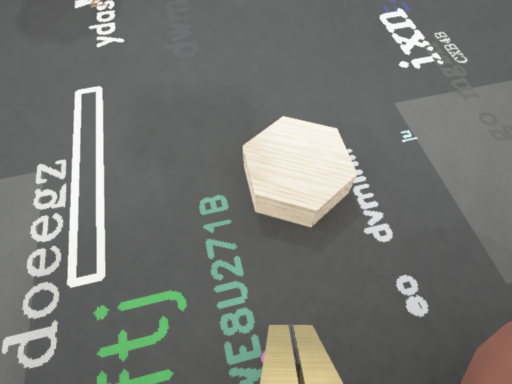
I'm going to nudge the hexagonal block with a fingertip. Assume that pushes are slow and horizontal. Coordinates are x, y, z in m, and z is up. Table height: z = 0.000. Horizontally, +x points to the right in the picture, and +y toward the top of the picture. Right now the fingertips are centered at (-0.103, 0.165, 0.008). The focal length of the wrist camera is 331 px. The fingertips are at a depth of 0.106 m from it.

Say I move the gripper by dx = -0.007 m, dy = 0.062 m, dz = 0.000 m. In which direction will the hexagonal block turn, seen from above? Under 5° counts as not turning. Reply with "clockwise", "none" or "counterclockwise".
clockwise

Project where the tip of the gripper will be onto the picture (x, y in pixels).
(264, 171)

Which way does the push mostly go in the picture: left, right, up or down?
up

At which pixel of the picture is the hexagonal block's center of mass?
(296, 169)

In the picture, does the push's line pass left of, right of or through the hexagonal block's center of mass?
Left of it
